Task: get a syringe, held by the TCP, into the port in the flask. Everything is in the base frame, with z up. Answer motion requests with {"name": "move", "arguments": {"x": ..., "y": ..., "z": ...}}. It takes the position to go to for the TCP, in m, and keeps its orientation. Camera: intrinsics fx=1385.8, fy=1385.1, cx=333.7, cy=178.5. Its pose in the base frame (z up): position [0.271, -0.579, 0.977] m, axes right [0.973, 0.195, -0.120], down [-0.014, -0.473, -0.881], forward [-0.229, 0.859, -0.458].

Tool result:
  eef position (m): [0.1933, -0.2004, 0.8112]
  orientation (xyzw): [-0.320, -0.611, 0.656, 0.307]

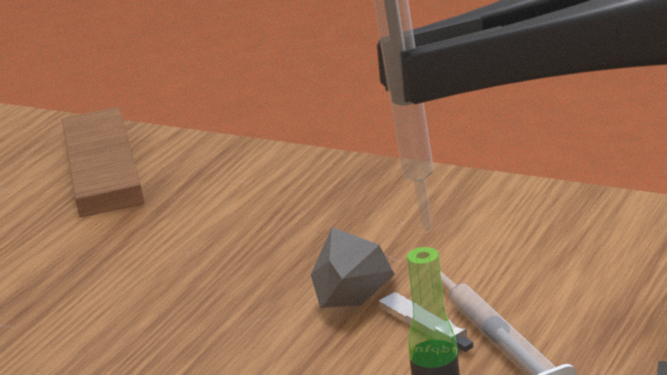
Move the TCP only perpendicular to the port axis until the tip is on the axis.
{"name": "move", "arguments": {"x": 0.1907, "y": -0.1989, "z": 0.8112}}

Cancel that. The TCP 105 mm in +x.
{"name": "move", "arguments": {"x": 0.2983, "y": -0.2004, "z": 0.8112}}

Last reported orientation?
[-0.320, -0.611, 0.656, 0.307]
